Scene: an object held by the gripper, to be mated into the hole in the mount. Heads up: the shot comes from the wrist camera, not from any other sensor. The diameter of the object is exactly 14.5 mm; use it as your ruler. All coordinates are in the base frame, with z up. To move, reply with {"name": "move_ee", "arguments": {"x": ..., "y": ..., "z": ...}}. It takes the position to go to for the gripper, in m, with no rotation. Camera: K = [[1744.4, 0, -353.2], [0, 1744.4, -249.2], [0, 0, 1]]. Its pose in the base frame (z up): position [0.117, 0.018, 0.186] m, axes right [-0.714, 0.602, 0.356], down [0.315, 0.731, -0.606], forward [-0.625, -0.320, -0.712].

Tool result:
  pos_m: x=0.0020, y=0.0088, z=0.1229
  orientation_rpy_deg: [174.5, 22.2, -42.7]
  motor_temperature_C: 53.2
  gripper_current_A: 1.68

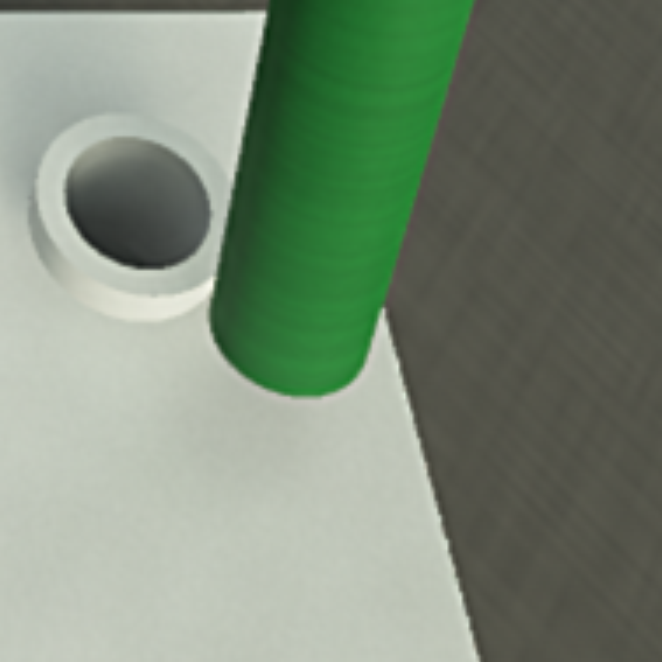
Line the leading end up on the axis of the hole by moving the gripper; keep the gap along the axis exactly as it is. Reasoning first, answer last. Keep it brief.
Now at x=0.0020, y=0.0088, z=0.1229
Move by x=-0.0026, y=-0.0181, z=-0.0041
x: 0.0020 - 0.0026 = -0.0006
y: 0.0088 - 0.0181 = -0.0093
z: 0.1229 - 0.0041 = 0.1188
=> {"name": "move_ee", "arguments": {"x": -0.0006, "y": -0.0093, "z": 0.1188}}
